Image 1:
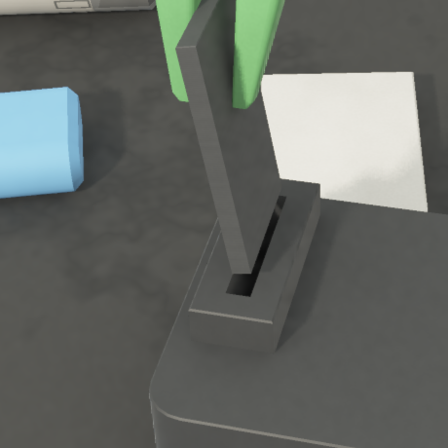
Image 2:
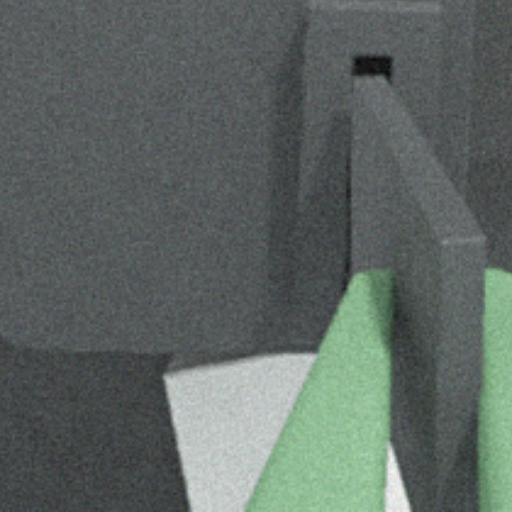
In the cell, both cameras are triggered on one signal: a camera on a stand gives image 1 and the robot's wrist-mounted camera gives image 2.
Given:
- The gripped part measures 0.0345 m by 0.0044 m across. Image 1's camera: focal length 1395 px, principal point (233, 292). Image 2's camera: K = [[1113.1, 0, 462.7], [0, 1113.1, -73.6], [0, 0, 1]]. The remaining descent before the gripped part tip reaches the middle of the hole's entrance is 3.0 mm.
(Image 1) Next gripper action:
Tilt the gripped part's back end 9° to the right and 7° nearer to the camera, pivoting on its tip. Turn it 2° clockwise, as seen from its back end. Shift the gripped part 1.5 mm nearer to the camera. Then slide it straight in.
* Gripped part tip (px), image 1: (258, 229)
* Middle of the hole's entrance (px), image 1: (257, 243)
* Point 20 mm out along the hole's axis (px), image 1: (254, 177)
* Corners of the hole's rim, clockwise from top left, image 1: (263, 193), (286, 196), (250, 297), (225, 293)
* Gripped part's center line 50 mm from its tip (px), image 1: (214, 40)
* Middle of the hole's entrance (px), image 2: (367, 177)
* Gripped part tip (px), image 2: (366, 193)
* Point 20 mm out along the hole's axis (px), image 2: (363, 219)
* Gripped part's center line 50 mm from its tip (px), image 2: (441, 373)
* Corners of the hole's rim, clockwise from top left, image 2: (352, 54), (392, 55), (382, 298), (342, 298)
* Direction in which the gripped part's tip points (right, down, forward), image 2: [-0.23, -0.13, 0.96]
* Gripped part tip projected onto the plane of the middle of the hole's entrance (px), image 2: (367, 187)
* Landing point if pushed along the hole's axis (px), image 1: (258, 238)
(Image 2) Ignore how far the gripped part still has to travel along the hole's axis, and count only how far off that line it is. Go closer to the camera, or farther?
Closer.
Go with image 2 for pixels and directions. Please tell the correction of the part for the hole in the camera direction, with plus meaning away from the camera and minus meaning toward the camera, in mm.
-1.5 mm
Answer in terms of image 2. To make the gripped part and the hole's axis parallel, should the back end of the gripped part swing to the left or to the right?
Left
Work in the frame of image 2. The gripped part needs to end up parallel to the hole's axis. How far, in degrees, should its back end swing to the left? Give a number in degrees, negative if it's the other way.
10
